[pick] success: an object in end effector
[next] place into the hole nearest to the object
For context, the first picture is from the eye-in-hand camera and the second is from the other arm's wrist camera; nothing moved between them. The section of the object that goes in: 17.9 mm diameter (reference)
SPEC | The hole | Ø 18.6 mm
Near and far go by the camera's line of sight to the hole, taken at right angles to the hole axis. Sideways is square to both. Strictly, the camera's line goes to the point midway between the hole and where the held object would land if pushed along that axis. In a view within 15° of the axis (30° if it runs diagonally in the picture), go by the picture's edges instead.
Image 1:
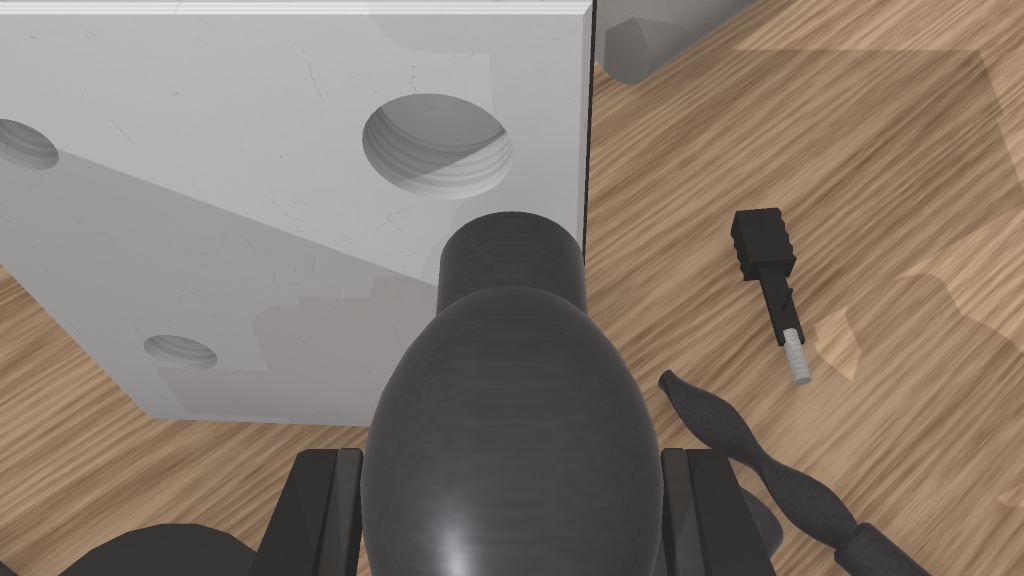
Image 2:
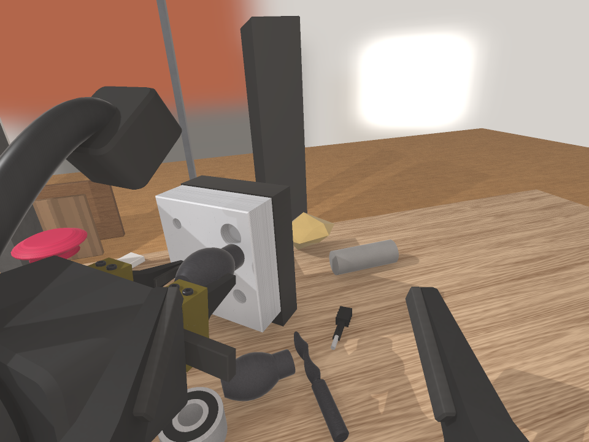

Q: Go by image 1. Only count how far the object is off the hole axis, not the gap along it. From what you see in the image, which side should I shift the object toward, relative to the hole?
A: The left
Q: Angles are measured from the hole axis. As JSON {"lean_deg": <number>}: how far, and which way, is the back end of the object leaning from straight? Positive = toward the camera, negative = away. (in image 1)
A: {"lean_deg": 9}
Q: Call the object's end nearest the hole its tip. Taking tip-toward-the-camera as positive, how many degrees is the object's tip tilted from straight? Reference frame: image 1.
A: -9 degrees
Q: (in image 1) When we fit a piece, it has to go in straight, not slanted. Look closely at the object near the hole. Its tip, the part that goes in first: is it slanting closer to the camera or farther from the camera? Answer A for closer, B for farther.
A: B
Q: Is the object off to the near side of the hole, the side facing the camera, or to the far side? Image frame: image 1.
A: far
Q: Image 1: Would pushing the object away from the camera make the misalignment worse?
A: Yes
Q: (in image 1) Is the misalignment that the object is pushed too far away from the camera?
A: Yes
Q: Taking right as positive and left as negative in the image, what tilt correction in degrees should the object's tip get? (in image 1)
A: 3°
